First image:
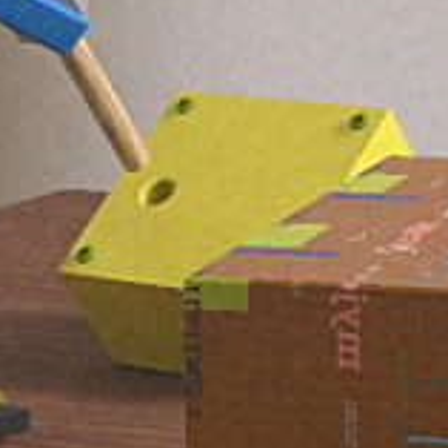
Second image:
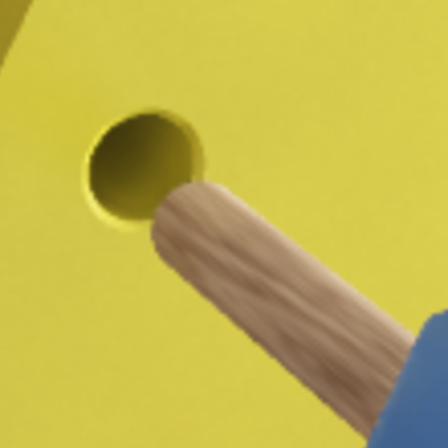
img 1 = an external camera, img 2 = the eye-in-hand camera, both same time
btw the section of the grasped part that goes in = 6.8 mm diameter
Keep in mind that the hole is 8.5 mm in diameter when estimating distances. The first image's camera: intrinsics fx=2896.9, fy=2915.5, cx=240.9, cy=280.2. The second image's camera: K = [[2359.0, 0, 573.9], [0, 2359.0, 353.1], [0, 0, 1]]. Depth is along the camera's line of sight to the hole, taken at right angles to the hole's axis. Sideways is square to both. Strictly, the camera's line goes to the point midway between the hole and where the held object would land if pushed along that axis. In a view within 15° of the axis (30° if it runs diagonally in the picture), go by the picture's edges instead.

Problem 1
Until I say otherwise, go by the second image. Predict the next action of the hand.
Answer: It's lined up and straight, so guide it straight in.
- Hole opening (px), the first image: [157, 191]
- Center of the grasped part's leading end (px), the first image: [137, 161]
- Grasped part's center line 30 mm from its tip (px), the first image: [84, 70]
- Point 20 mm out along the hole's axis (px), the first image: [123, 132]
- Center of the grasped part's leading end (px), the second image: [196, 226]
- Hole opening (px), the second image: [144, 170]
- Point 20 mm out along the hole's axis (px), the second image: [256, 262]
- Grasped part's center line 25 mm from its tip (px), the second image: [354, 358]
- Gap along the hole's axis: 10.9 mm
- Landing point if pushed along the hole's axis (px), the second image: [138, 178]
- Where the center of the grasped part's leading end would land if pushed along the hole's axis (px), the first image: [155, 193]
